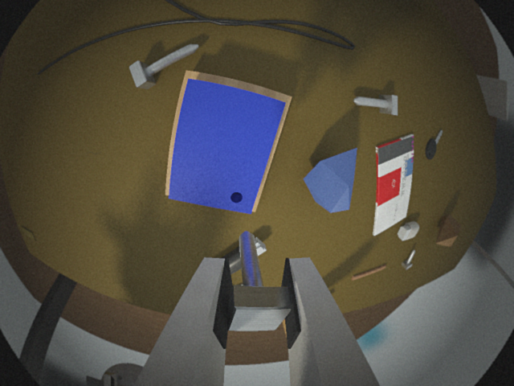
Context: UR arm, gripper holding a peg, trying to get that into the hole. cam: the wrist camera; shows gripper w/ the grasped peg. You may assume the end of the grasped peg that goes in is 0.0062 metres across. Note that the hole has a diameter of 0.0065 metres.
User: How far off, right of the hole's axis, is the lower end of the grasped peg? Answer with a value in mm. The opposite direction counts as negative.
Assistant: 2

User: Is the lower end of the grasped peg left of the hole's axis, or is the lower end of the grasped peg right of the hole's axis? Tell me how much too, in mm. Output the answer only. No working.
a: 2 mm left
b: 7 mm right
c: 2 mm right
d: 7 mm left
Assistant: c

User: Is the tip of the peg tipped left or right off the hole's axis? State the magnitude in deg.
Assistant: Right, 1 degree

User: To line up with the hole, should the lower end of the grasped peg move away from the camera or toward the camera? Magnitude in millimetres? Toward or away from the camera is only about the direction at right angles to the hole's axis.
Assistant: Toward, 3 mm
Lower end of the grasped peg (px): (246, 232)
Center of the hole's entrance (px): (236, 197)
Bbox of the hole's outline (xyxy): [230, 192, 242, 202]
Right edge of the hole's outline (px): (242, 196)
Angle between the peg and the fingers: 7 degrees
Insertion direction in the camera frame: [-0.14, -0.44, 0.89]
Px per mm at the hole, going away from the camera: 1.7
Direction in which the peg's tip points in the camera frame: [-0.13, -0.42, 0.90]
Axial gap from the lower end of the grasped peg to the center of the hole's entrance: 26 mm
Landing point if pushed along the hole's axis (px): (241, 202)
